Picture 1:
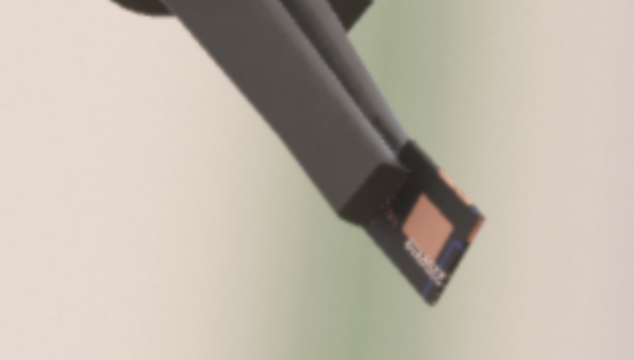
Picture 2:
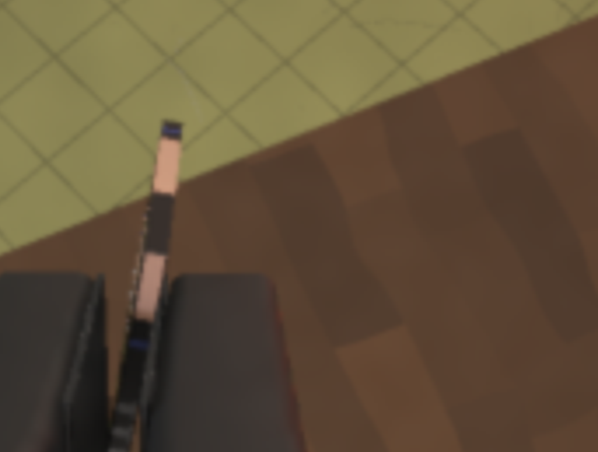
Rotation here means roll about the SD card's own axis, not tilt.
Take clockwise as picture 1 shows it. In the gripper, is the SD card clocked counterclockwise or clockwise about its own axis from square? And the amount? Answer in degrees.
11° counterclockwise
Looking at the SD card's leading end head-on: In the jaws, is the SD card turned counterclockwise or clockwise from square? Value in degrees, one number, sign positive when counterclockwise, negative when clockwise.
11
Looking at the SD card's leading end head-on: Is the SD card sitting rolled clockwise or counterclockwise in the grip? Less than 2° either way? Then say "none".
Counterclockwise
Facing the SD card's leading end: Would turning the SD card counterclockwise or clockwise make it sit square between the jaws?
Clockwise
